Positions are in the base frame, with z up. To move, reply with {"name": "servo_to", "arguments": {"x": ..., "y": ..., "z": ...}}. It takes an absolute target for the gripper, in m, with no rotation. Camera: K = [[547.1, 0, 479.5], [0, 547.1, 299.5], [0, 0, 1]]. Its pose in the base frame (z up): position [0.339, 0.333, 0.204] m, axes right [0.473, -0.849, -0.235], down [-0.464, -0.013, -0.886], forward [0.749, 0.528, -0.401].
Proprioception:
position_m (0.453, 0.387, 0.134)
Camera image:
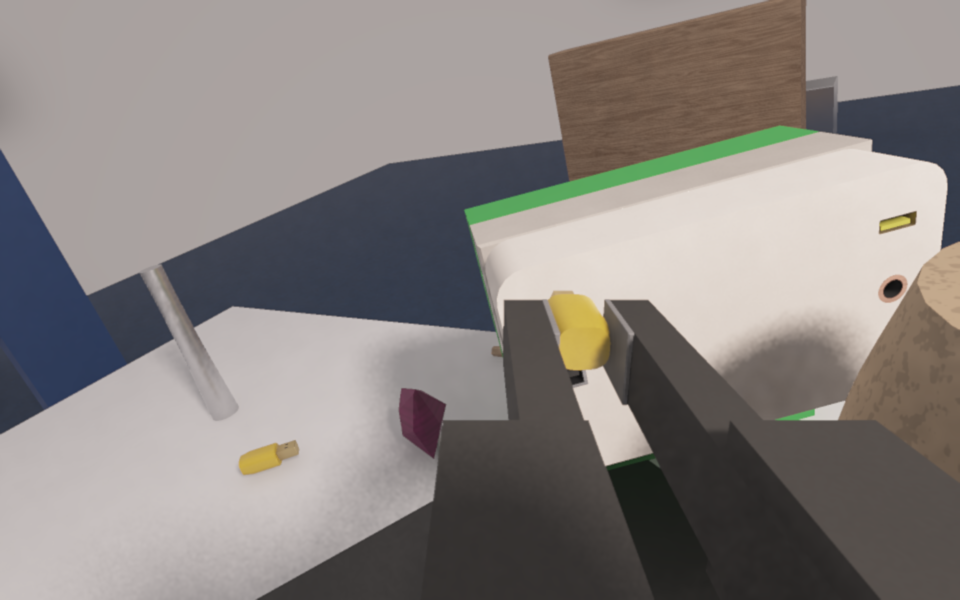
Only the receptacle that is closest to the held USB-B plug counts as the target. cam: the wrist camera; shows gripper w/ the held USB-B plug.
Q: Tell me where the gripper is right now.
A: (0.453, 0.387, 0.134)
